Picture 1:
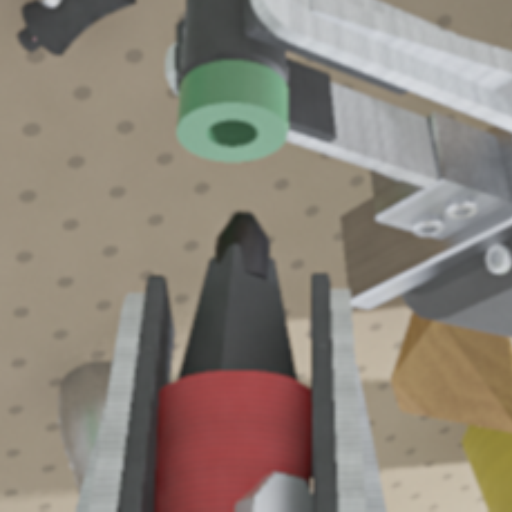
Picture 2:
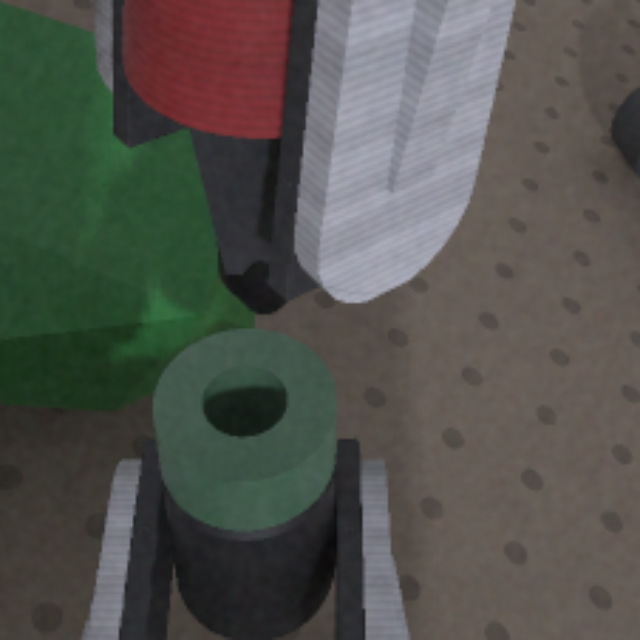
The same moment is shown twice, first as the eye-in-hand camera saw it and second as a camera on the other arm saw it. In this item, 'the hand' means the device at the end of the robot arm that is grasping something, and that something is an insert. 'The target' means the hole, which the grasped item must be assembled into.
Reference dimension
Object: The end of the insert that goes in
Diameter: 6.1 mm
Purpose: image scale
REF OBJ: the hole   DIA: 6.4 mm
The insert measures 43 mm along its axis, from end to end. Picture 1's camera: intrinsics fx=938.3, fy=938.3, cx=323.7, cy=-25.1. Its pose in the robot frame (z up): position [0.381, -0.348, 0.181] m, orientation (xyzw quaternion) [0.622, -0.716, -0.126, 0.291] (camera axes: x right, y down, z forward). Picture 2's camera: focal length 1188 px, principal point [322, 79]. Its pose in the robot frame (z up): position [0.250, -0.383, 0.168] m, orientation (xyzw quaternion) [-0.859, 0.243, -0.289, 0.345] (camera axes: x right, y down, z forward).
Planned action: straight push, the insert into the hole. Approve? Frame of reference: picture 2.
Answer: Not yet. Tilt the insert's tail end 2° nearer to the camera, pivoting on its tip. Move the insert 2 mm to the left and 1 mm further from the camera. Then push it straight in.
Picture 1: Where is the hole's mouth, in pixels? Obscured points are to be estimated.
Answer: [232, 133]
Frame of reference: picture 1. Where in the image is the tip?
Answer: [243, 216]
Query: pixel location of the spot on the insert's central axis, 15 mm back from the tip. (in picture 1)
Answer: [238, 347]
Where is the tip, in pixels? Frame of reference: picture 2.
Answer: [264, 300]
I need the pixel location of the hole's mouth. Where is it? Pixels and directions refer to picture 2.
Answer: [244, 400]
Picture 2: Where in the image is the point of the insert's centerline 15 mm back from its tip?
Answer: [263, 126]
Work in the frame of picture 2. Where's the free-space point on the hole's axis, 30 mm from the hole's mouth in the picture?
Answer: [224, 84]
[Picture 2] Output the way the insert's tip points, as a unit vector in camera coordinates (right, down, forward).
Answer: [-0.02, 0.81, 0.58]
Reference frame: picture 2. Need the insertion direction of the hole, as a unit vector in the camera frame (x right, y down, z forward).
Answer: [0.00, 0.79, 0.62]
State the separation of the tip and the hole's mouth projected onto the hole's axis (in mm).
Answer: 12
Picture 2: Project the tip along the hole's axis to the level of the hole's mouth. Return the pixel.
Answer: [269, 406]
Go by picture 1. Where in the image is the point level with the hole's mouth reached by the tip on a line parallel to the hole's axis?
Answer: [245, 128]
